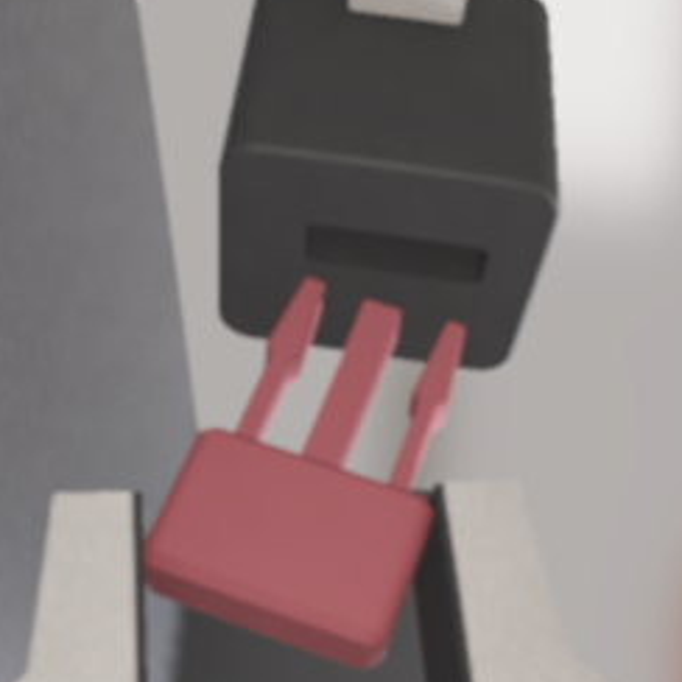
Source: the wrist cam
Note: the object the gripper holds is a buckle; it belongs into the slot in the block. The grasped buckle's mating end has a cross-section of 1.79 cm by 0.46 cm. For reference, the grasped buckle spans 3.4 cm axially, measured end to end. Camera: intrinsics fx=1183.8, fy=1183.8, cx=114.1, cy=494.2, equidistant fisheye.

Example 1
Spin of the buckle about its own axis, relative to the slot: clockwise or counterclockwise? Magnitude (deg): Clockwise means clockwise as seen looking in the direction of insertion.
2° counterclockwise
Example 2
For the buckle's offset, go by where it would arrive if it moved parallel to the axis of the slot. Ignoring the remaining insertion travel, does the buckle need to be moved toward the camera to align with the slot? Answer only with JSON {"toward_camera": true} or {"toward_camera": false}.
{"toward_camera": false}
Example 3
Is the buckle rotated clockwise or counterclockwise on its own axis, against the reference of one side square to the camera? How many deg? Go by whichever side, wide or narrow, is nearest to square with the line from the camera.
9° counterclockwise
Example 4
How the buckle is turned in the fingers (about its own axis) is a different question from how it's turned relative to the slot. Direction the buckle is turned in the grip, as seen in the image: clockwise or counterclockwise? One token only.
counterclockwise
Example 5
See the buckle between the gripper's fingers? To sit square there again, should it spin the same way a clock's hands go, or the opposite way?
It should spin the same way as a clock's hands, by 4°.
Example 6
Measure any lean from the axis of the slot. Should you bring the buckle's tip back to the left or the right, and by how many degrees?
The left, 13°
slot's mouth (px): (395, 254)
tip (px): (382, 316)
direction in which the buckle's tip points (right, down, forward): [0.42, -0.81, 0.42]
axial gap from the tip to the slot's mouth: 11.3 mm
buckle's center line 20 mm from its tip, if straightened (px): (362, 496)
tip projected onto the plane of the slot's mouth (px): (390, 230)
